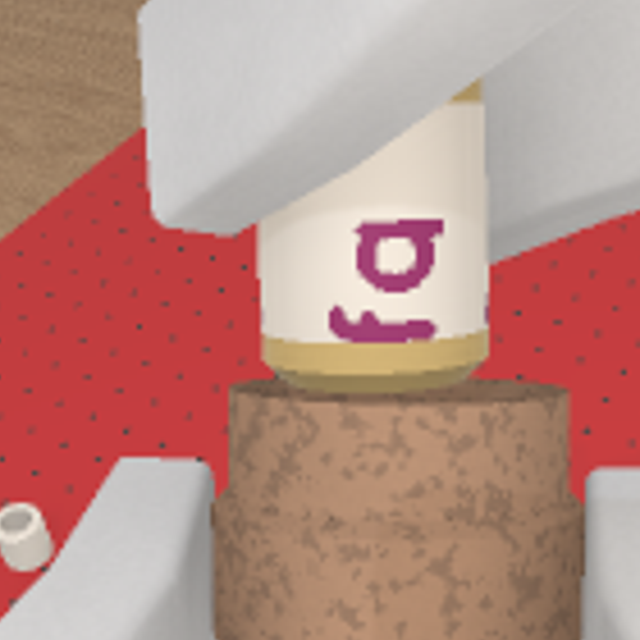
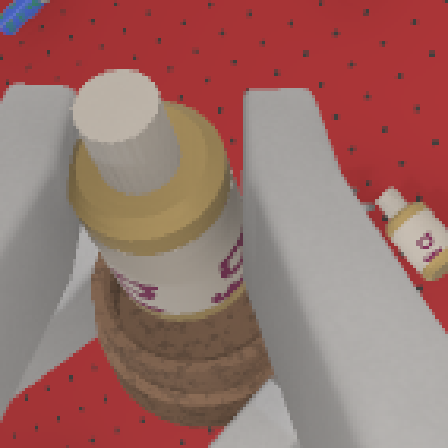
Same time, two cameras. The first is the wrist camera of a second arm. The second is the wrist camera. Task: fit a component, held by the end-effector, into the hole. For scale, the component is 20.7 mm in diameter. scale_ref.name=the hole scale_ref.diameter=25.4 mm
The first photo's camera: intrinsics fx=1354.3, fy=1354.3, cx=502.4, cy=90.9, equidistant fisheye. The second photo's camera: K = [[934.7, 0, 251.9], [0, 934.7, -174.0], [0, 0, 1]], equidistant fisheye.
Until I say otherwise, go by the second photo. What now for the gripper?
Swing the component's tail end 5.6° right, pivoting on its leading end. Shift the component 2 mm to the near side. Then guide it straight in.

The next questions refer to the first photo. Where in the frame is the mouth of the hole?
(398, 388)

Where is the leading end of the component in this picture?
(377, 377)

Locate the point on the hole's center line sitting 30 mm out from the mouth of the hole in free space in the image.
(403, 60)

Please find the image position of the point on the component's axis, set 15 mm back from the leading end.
(372, 214)

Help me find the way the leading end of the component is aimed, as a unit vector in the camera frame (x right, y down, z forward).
[0.03, 1.00, -0.04]

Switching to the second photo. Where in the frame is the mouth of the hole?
(194, 278)

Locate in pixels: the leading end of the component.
(189, 263)

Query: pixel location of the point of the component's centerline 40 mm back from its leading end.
(121, 118)

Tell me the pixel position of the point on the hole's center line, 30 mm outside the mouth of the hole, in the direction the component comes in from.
(169, 172)

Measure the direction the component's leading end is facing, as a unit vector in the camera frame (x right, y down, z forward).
[0.14, 0.77, 0.62]

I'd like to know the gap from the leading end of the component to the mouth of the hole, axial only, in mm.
1 mm

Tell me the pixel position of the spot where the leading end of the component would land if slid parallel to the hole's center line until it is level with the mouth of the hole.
(190, 265)

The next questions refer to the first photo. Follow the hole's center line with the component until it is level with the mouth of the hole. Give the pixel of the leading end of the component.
(377, 387)

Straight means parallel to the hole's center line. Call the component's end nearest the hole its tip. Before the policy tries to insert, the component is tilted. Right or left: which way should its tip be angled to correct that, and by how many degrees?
Left, 2.4 degrees

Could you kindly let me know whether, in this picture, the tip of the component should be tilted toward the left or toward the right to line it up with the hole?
The tip should be tilted toward the left.

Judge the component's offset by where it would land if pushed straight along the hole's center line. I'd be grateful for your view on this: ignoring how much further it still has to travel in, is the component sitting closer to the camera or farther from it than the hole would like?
farther
